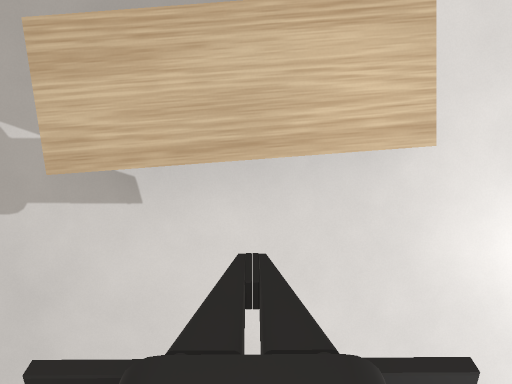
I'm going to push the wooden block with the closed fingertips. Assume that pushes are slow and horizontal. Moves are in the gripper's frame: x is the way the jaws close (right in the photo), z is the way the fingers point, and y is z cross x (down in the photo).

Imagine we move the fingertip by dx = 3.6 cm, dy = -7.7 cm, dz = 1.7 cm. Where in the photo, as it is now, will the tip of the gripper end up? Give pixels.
(350, 55)

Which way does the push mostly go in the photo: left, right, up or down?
up

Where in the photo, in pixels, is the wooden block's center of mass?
(238, 89)

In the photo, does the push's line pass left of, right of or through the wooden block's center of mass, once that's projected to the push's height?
Right of it

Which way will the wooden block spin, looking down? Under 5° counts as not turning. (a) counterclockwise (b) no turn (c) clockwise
a

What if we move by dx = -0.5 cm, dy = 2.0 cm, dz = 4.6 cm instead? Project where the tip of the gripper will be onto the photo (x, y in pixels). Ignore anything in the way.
(242, 250)

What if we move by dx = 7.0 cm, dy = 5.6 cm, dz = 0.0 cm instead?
(410, 374)

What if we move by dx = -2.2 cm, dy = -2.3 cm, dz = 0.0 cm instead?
(193, 212)

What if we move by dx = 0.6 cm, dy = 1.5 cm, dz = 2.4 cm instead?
(266, 265)

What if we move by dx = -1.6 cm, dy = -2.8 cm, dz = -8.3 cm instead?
(166, 379)

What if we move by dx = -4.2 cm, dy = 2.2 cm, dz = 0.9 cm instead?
(154, 298)

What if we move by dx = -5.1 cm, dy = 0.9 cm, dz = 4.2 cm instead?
(147, 236)
